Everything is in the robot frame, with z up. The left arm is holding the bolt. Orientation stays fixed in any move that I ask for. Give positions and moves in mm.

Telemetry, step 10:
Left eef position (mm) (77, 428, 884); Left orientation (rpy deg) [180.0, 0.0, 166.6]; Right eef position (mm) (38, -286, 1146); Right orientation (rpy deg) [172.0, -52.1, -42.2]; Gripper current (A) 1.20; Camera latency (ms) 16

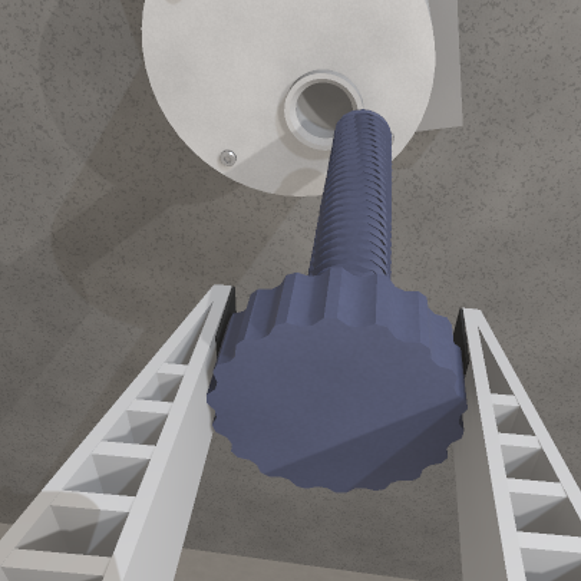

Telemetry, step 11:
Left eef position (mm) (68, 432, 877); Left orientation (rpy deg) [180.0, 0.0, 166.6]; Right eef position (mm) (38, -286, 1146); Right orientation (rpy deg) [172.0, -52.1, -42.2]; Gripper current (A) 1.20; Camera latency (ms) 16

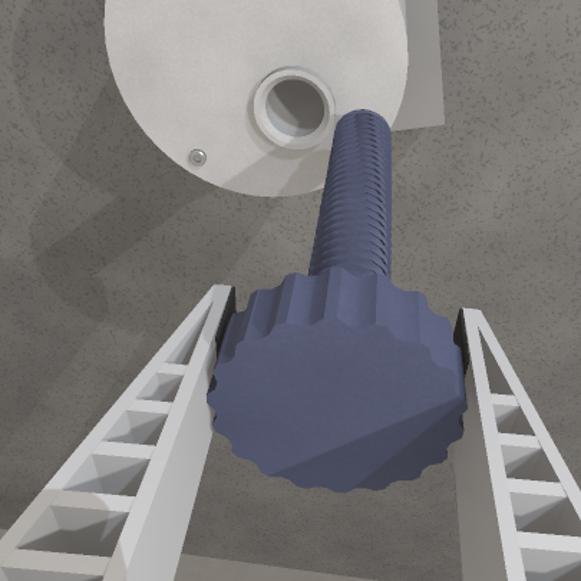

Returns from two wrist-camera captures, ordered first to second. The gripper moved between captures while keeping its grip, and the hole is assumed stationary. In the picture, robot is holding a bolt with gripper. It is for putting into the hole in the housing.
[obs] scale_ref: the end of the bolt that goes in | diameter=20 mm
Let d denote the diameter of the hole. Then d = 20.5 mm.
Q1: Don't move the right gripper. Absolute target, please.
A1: (38, -286, 1146)
